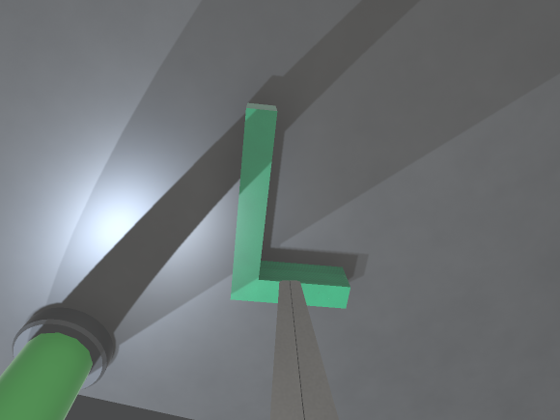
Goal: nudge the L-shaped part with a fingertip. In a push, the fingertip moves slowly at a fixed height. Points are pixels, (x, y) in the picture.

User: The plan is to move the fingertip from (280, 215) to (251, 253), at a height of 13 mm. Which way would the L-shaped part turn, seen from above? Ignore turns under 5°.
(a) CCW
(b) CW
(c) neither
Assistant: c
